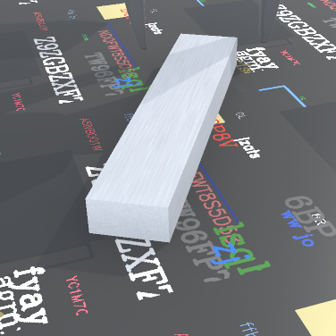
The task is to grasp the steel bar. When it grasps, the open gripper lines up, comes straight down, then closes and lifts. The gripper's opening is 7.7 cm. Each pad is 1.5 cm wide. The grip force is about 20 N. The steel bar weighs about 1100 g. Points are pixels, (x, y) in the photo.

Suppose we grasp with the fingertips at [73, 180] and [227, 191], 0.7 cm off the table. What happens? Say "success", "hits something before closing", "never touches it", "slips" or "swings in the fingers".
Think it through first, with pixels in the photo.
Way in: clear.
The fingers overlap it by 1.2 cm from their tips.
Width at the pads: 3.8 cm
Once gripped, the pads press on it head-on.
Weight: about 1100 g
Center of mass: [176, 118], 6.5 cm horizontally from the middle of where it's gripped
That's more twist than the pads can resist.
Answer: swings in the fingers
